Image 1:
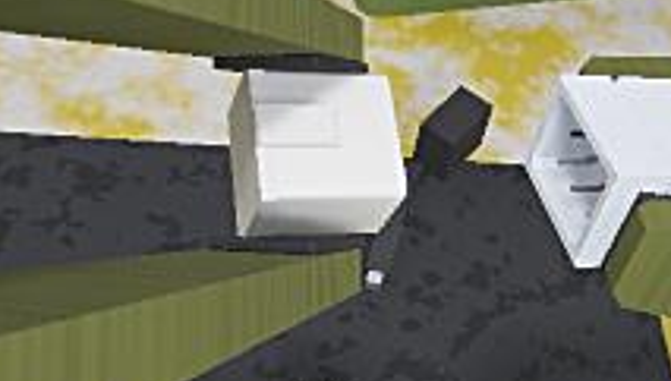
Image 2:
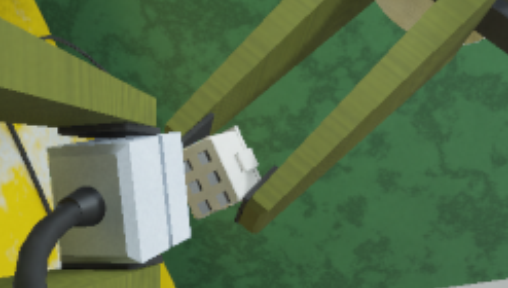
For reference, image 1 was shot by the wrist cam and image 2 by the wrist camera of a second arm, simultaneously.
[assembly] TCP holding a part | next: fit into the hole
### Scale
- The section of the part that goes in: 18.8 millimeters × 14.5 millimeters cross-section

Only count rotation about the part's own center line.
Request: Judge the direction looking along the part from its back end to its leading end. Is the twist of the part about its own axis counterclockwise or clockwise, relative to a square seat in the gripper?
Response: counterclockwise
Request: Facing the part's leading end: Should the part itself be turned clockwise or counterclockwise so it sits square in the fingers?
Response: counterclockwise
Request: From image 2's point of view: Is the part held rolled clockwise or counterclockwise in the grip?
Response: clockwise
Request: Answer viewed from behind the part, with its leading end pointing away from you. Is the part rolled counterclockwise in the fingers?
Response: yes
